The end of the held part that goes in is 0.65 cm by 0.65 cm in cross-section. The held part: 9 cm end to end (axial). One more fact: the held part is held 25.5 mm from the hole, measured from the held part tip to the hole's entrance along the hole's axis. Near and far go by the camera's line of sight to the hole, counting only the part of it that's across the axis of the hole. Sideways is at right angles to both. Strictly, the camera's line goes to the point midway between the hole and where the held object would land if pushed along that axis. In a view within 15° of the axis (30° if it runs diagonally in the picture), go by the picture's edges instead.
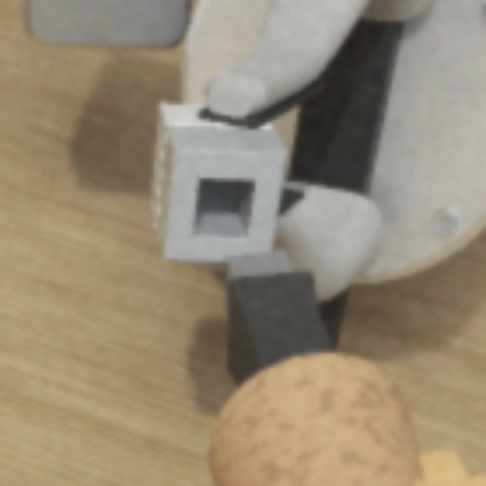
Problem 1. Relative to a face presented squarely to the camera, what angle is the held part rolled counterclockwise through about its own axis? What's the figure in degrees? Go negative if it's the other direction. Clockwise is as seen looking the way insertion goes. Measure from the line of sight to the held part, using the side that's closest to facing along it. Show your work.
Across its tip, its midline runs from (225, 282) to (283, 276)
Square to the camera, that would run from (227, 290) to (282, 268)
So it's rolled about 18° clockwise
So: -18

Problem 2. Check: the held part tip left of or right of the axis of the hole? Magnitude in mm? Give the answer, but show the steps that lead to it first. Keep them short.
Tip at (254, 279), hole at (224, 209)
Gap along the axis ≈ 25.5 mm
Pushed straight in, it lands at (225, 206)
Its miss has a component of 2.5 px right
Scale that way ≈ 7.97 px/mm
Offset = 2.5 / 7.97 = 0.3 mm
So: Right, 0.3 mm

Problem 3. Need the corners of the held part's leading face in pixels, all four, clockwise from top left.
(225, 254), (284, 248), (282, 303), (225, 308)

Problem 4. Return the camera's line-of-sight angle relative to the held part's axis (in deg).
27°

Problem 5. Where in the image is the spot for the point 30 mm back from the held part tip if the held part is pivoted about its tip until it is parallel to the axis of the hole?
(302, 400)

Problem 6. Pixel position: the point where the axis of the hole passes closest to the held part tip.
(252, 282)
